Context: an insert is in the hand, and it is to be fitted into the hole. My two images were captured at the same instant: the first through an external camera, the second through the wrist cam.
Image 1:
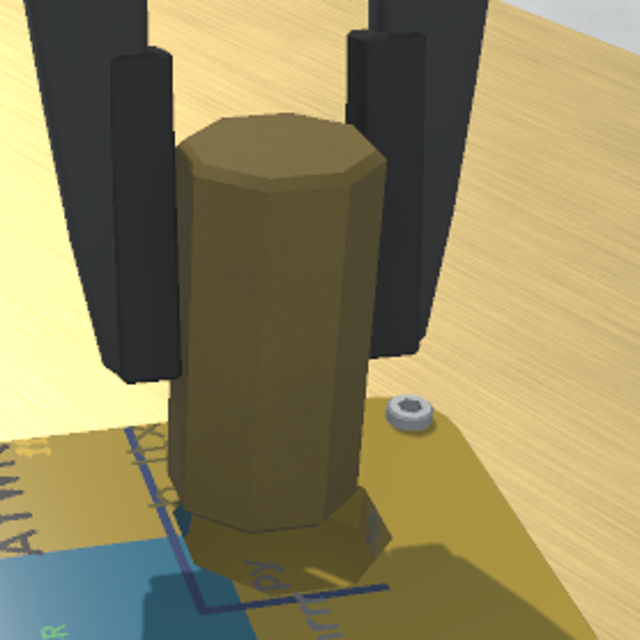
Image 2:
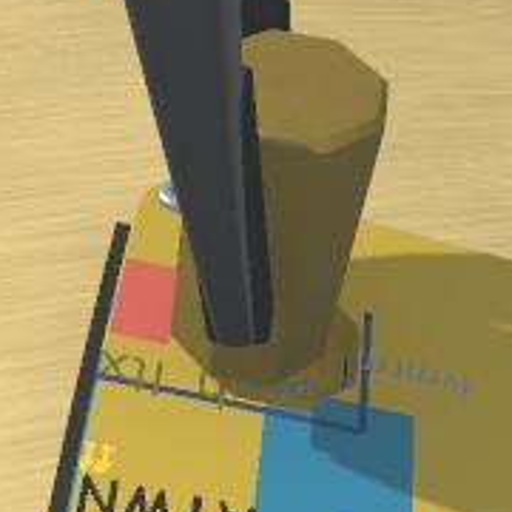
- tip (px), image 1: x=260, y=489
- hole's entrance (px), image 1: x=281, y=524
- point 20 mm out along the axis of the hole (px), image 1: x=297, y=380
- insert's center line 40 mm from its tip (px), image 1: x=279, y=159
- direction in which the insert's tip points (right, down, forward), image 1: [0.02, 0.85, 0.53]
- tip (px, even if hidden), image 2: x=249, y=327
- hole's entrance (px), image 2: x=277, y=336
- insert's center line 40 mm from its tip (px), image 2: x=294, y=92
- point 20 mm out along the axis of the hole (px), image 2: x=317, y=237
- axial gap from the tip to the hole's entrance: 0.002 m
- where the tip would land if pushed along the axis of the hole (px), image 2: x=245, y=337
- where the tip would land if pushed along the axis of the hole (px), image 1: x=259, y=504
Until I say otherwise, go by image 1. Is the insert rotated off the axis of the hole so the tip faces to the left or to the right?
right
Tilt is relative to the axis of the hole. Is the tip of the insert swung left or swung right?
It's swung right.
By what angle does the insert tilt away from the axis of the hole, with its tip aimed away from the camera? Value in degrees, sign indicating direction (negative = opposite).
-6
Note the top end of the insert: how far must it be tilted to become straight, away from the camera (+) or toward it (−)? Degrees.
-6°
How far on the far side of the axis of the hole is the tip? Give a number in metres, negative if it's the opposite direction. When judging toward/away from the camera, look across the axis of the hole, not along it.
0.003
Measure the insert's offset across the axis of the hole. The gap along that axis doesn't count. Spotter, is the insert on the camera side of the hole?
No
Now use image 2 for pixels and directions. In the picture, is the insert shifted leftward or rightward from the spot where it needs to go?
It's shifted leftward.
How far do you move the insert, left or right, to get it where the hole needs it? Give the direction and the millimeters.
4 mm right
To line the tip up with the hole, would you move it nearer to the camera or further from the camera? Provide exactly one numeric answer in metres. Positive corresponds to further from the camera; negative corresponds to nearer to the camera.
0.002
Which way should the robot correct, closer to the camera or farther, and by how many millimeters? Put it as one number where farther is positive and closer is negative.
+2 mm
